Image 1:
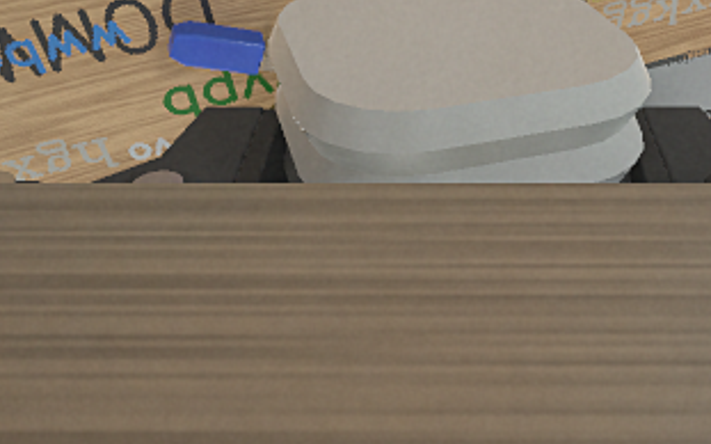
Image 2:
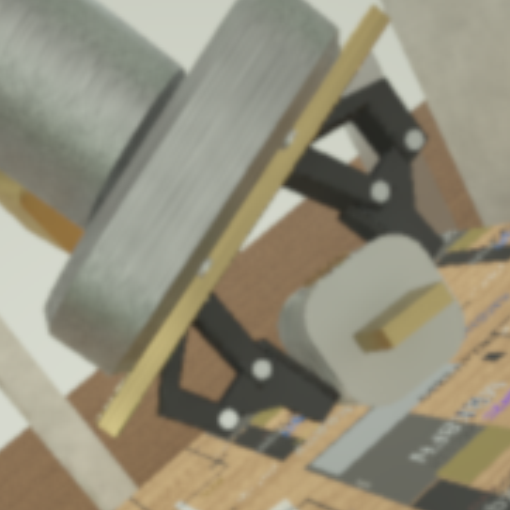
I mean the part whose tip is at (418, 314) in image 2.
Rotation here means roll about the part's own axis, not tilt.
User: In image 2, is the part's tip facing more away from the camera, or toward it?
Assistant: toward
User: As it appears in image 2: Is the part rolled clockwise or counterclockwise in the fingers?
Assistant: clockwise
